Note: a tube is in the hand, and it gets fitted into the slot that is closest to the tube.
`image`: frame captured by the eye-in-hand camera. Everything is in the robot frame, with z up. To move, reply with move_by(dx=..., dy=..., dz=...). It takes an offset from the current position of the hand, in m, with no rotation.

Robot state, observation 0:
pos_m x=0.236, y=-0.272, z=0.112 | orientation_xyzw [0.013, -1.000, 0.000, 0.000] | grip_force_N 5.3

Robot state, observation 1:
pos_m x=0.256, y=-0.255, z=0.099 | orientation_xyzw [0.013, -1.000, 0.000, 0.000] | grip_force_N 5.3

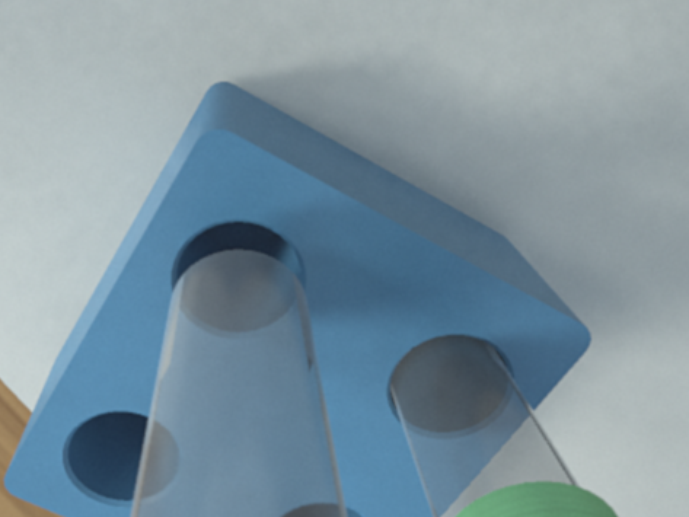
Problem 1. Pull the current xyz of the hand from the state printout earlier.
x=0.256, y=-0.255, z=0.099
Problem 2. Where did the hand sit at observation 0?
x=0.236, y=-0.272, z=0.112
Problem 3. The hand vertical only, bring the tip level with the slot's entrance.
move_by(dx=0.000, dy=0.000, dz=-0.015)
